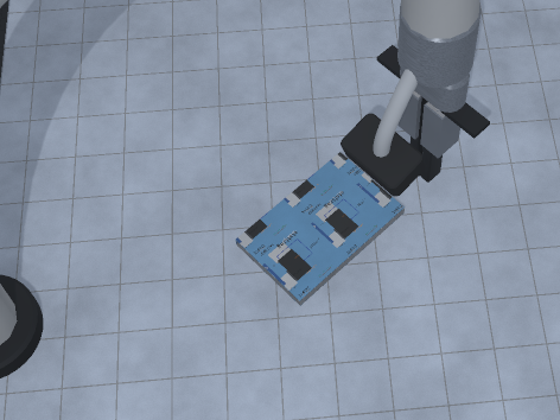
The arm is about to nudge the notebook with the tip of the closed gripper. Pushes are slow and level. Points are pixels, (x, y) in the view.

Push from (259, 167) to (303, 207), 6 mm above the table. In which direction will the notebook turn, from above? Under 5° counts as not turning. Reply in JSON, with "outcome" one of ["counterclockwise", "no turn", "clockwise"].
{"outcome": "no turn"}
